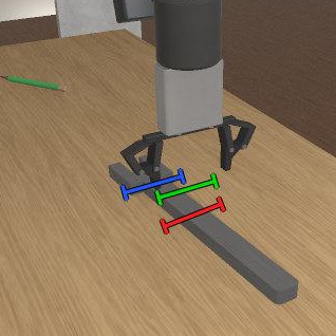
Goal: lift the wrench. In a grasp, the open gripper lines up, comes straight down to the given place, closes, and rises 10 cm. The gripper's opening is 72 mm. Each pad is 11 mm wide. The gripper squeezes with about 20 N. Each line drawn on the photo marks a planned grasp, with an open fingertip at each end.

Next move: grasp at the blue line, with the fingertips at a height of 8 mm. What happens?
It swings in the fingers, since they grip too far from its center of mass.
